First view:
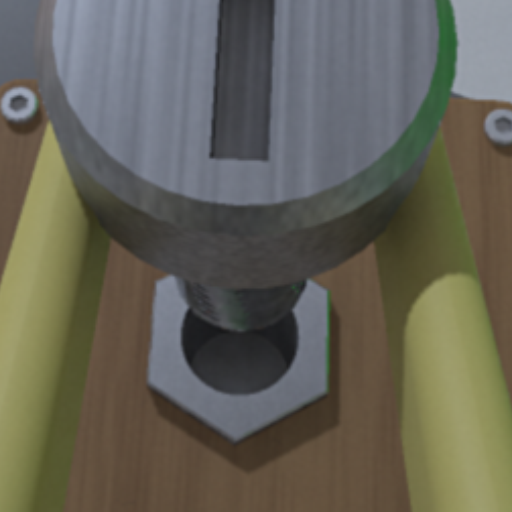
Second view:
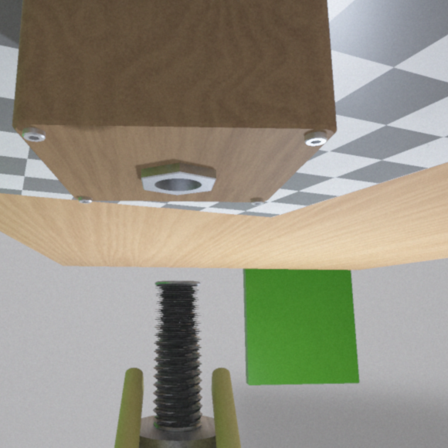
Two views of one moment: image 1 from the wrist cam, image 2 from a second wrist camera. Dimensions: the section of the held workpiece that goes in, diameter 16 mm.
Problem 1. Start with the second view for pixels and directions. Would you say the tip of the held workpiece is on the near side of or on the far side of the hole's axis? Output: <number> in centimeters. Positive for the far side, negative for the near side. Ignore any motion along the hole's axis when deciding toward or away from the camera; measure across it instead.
0.00
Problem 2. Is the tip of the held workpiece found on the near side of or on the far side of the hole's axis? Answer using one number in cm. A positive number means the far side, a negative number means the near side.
0.00
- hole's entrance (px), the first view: [239, 335]
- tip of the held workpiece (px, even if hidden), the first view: [242, 266]
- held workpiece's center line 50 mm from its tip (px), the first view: [245, 81]
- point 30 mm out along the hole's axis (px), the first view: [241, 275]
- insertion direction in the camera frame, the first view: [-0.02, 0.41, 0.91]
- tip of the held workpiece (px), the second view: [177, 281]
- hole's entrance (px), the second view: [178, 185]
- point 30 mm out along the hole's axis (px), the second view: [177, 270]
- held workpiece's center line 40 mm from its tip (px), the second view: [177, 408]
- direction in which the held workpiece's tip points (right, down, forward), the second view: [0.00, -0.98, 0.20]
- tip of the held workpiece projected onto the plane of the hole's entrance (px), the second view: [178, 185]
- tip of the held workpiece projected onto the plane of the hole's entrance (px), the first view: [239, 335]
